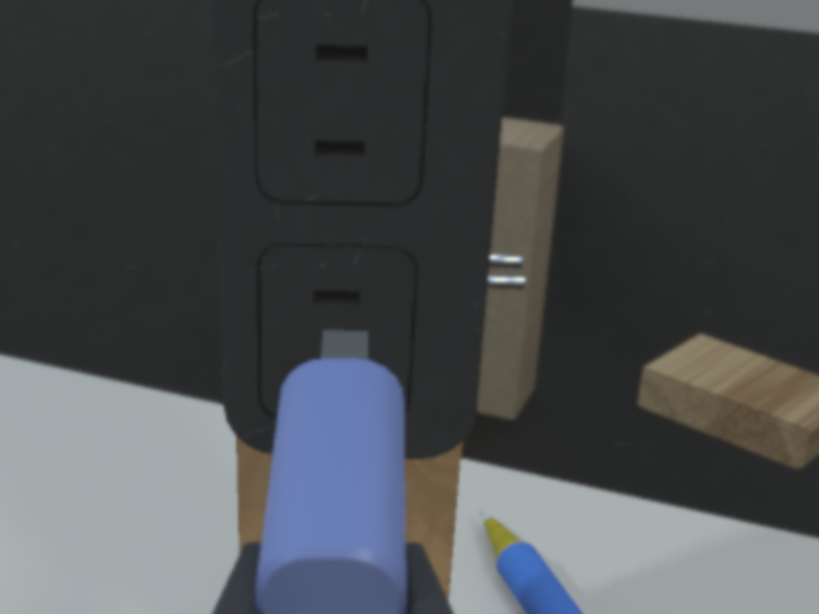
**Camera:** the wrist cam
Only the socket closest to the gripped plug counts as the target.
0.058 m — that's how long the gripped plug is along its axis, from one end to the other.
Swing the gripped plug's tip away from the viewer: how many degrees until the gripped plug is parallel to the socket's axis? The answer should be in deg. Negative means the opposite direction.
3.1

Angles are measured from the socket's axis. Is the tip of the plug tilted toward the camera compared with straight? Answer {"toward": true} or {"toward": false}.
{"toward": true}

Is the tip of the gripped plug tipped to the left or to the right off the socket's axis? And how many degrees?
0.6° right

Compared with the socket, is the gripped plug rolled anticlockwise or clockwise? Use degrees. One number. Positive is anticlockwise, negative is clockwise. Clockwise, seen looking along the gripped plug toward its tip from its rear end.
1.0

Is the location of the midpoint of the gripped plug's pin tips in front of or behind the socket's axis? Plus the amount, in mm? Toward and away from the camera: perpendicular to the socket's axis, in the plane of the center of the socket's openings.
1.7 mm behind

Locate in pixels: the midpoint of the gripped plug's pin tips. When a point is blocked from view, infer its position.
[345, 373]

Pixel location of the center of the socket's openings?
[335, 336]

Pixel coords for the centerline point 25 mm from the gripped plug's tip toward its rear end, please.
[340, 471]

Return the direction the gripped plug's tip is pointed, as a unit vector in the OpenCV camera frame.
[0.04, -0.59, 0.80]

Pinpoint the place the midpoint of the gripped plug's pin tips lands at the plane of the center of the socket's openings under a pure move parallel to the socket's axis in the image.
[346, 347]

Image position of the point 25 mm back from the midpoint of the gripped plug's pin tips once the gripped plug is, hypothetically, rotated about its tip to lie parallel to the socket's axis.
[342, 463]
